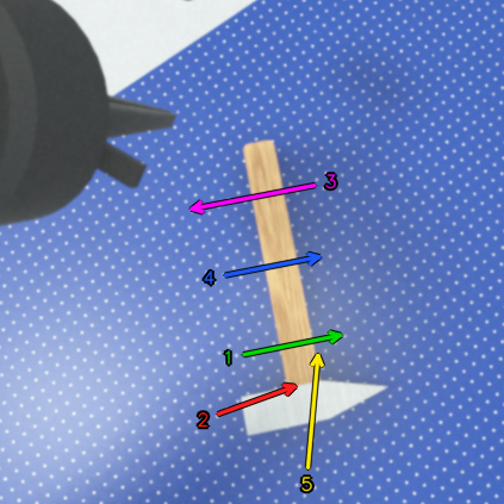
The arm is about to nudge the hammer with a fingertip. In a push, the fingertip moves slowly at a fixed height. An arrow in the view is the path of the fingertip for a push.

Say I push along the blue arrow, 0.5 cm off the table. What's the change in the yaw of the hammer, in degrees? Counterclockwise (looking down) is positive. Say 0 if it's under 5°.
-23
